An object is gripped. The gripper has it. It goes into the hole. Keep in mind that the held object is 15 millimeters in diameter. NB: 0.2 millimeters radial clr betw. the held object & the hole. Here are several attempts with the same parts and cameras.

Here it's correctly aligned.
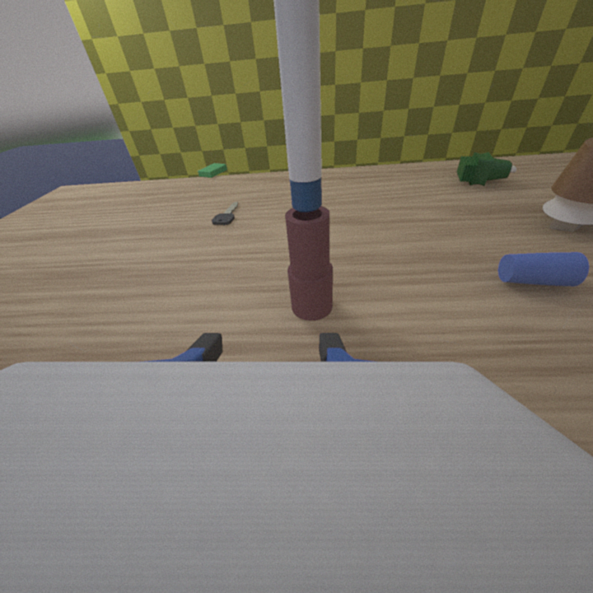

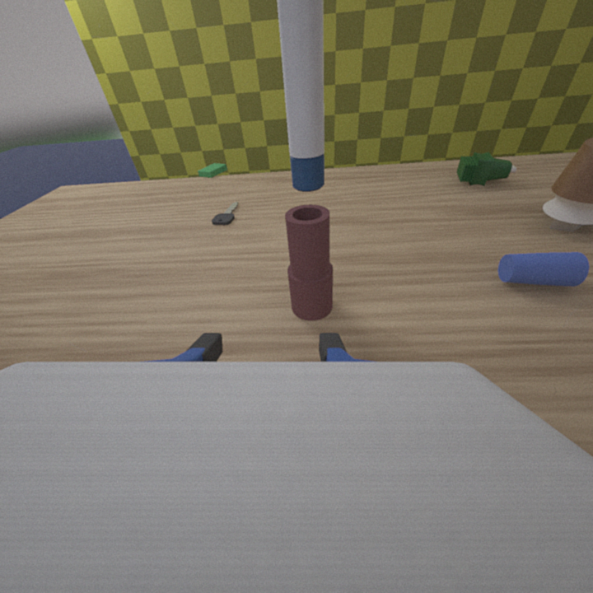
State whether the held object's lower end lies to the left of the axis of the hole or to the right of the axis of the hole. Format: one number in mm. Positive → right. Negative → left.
+1.2
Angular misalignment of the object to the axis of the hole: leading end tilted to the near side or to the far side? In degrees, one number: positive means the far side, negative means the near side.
0
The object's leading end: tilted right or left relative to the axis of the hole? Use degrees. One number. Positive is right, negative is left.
0
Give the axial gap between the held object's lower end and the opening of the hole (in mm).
14.1

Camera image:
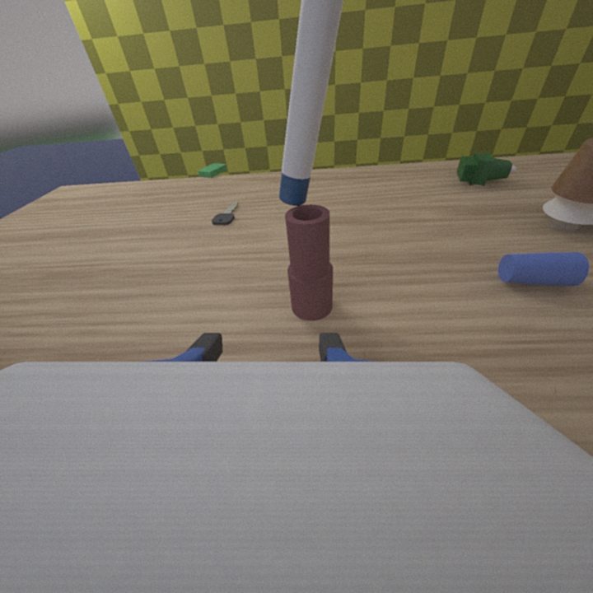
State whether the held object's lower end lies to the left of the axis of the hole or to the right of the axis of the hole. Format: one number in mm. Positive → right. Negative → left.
-7.4
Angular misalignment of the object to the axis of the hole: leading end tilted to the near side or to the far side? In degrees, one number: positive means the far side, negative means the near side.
+2
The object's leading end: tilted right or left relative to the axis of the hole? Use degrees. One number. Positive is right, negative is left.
-13
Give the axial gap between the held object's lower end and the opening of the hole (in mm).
1.6

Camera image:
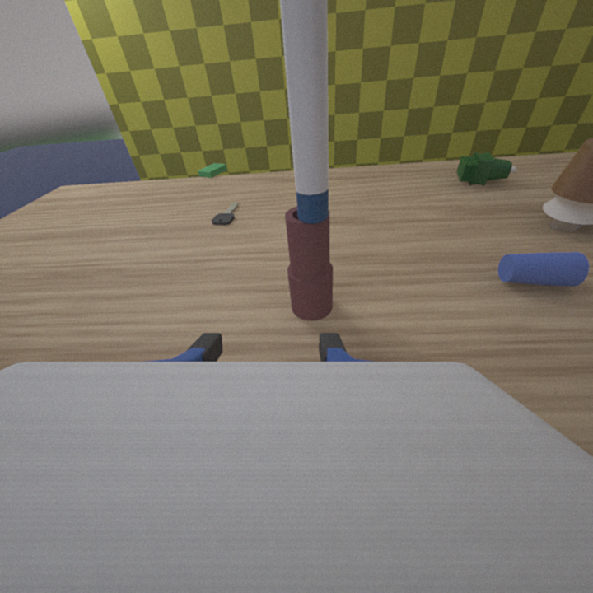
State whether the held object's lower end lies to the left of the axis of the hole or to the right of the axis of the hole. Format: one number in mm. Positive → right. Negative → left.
+2.9
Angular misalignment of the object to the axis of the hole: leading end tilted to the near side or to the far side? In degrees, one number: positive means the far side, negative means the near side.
0
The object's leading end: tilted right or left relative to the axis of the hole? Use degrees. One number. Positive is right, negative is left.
0
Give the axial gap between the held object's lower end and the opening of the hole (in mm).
0.2

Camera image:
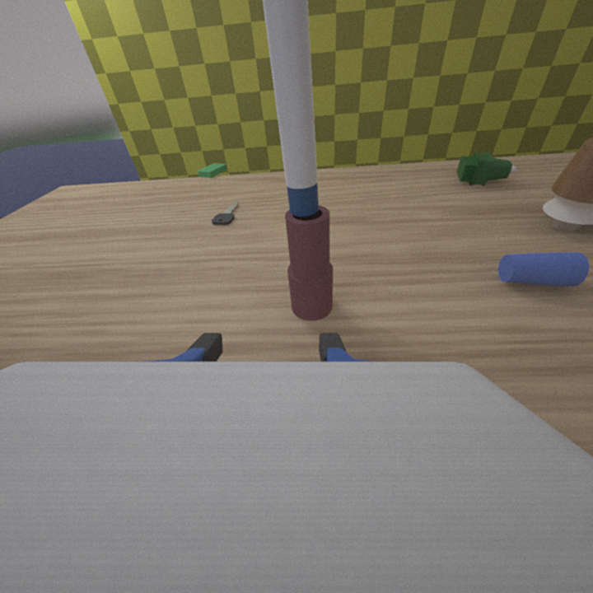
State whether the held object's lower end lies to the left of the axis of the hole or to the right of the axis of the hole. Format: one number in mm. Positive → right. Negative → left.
-1.4
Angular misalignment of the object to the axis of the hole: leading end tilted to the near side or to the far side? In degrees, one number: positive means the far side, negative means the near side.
+1
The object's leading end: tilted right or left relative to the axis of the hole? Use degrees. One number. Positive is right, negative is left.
+2
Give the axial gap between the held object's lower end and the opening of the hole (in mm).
0.4

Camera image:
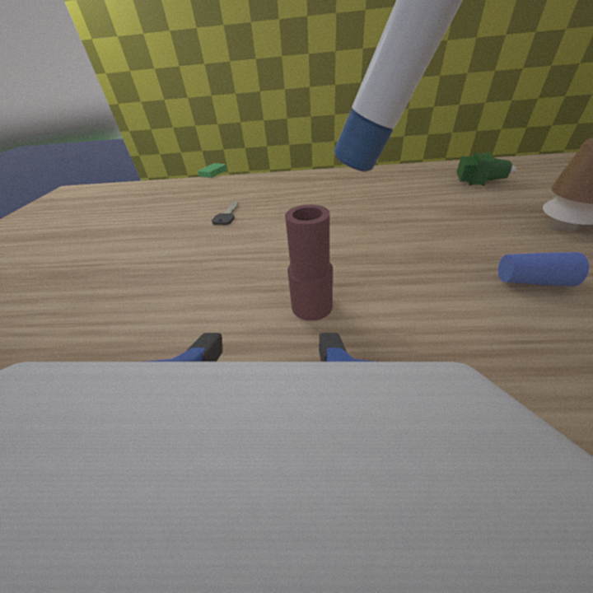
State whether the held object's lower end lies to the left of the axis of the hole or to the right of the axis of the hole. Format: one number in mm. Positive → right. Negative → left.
+18.7
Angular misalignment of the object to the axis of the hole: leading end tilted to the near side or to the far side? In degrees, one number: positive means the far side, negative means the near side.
+3
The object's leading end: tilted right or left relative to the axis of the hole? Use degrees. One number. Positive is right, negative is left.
-24
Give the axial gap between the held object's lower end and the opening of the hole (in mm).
31.4

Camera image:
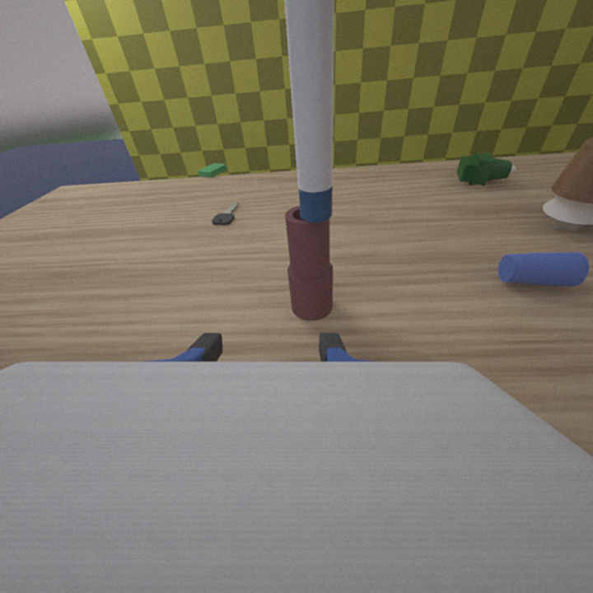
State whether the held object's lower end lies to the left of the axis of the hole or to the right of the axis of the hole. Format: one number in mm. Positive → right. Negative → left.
+4.4
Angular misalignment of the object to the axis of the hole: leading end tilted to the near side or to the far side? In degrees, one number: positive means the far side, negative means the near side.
+1
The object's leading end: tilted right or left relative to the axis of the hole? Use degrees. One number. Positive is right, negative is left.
0
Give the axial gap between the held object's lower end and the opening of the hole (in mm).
3.0

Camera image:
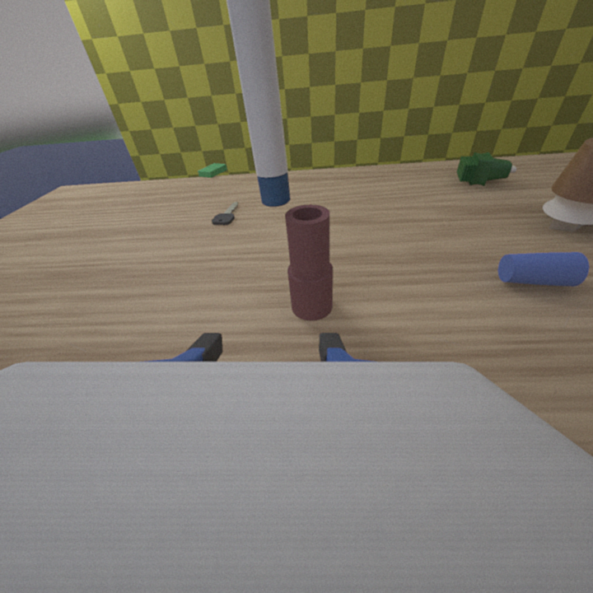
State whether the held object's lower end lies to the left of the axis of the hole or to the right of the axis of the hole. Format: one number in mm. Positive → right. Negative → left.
-15.2
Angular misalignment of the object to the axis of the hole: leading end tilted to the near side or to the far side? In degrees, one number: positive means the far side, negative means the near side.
-2
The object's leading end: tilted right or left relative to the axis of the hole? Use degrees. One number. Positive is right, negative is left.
+1
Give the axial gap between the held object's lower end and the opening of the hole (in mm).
4.8
